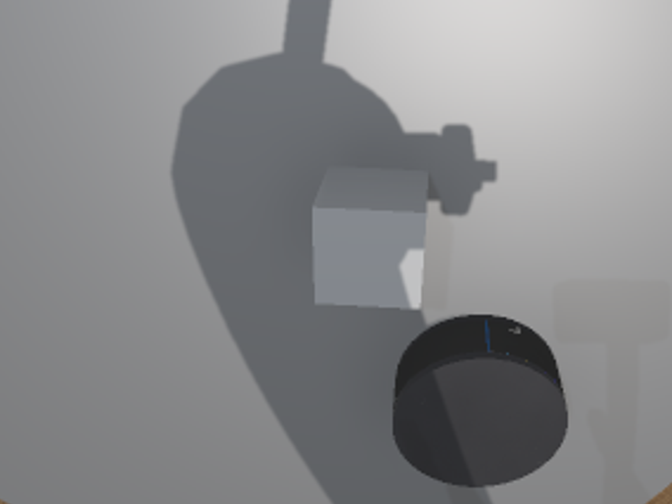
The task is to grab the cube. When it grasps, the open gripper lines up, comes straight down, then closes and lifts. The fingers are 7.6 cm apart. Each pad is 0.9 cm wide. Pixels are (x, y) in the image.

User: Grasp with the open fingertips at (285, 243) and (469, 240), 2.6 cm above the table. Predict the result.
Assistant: It's held firmly, and lifts cleanly.
